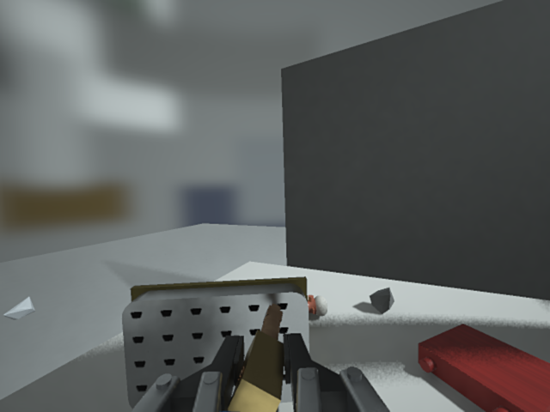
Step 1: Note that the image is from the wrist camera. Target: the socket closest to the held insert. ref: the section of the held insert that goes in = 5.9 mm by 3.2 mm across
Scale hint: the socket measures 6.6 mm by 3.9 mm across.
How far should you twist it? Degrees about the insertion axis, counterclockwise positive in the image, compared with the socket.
+27
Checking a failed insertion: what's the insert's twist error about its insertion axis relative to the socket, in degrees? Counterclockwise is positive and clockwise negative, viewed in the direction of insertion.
-27°
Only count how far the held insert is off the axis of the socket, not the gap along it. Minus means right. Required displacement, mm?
-3.9 mm
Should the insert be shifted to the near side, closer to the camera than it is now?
No
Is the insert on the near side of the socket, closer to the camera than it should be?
Yes
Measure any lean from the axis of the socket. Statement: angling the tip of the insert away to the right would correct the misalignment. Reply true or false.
false
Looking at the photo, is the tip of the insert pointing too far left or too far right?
It's pointing too far right.
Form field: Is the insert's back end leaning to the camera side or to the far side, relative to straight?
The back end leans 3° to the camera side.
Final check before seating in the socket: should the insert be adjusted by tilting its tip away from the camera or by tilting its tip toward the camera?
It should be adjusted by tilting its tip 3° toward the camera.
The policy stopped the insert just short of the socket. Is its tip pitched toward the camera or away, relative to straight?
Its tip is pitched away from the camera.
